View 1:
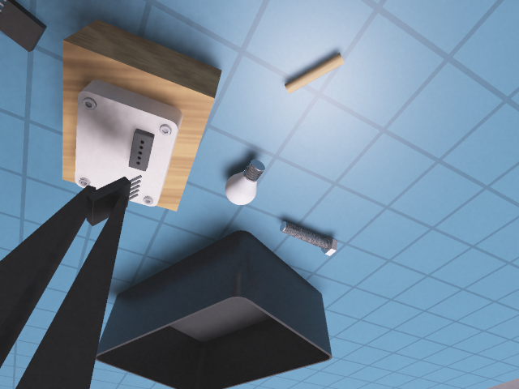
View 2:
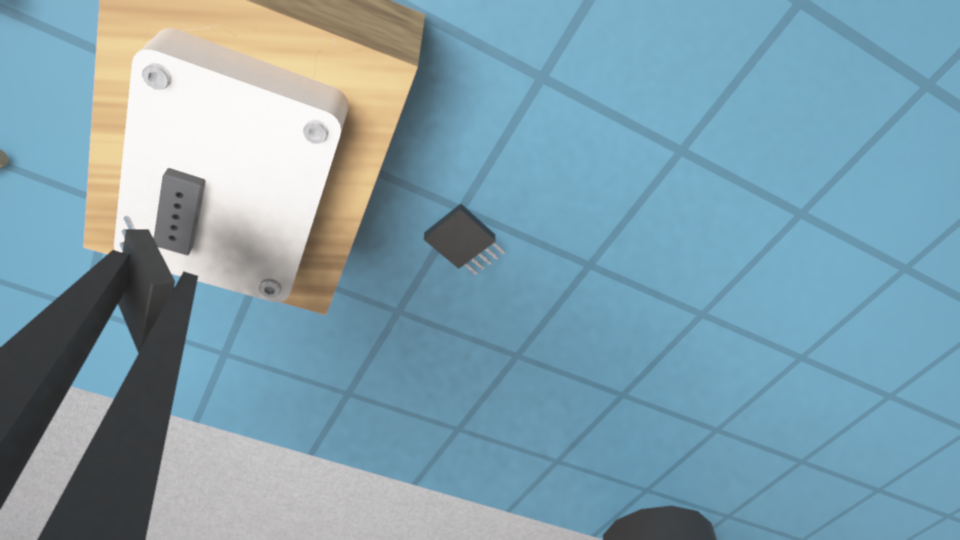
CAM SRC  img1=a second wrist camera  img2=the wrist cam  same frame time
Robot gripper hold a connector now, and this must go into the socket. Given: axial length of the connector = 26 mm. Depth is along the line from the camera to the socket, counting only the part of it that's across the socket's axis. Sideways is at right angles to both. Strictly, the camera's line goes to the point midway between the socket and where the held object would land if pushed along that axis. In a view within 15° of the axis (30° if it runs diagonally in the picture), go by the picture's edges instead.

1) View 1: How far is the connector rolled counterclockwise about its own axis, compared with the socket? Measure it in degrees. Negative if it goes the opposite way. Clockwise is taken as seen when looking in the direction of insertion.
-2

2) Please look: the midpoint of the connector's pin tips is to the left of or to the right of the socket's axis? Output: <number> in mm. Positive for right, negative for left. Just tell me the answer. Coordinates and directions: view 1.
6.3

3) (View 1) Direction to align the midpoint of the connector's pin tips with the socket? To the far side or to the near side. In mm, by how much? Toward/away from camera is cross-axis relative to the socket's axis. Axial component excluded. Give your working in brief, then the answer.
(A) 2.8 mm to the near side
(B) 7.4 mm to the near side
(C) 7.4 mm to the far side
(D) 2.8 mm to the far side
View 1: tip at (139, 185), socket at (140, 153)
View 2: tip at (122, 244), socket at (175, 217)
Let g be the gap along the axis, d the offset away from view 1's camera, and s the offset to the right in view 1
s ≈ 6.3 mm
In view 1 it looks 14.3 mm out along the axis: 0.63 g + 0.78 d - 0.02 s = 14.3
In view 2 it looks 10.7 mm out along the axis: 0.64 g - 0.76 d + 0.07 s = 10.7
Solving: g = 19.4 mm, d = 2.8 mm
So: A

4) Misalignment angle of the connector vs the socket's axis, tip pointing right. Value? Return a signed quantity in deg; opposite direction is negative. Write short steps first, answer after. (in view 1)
Tip at (139, 185)
20 mm back along its center line: (101, 204)
If it were straight, that would be at (125, 214)
The difference has a component of 26.3 px left
At about 2.47 px/mm, that's 26.3 / 2.47 = 10.6 mm
Its back end leans asin(10.6 / 20) = 32° that way, so its tip points right
So: 32

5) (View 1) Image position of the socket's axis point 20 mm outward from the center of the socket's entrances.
(127, 176)

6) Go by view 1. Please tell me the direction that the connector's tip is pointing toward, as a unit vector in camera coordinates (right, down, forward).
[0.55, -0.45, 0.70]

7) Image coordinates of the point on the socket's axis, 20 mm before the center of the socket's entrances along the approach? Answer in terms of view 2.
(146, 266)

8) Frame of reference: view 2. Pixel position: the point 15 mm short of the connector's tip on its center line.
(141, 285)

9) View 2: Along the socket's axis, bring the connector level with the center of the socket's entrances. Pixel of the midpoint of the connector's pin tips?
(153, 197)

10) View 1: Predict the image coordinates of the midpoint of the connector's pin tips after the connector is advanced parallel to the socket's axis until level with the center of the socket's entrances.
(149, 162)

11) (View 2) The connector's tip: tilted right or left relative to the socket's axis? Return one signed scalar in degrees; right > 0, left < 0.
-30

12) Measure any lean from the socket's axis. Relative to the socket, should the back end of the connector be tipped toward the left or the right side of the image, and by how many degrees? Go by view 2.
Toward the left side, 30 degrees
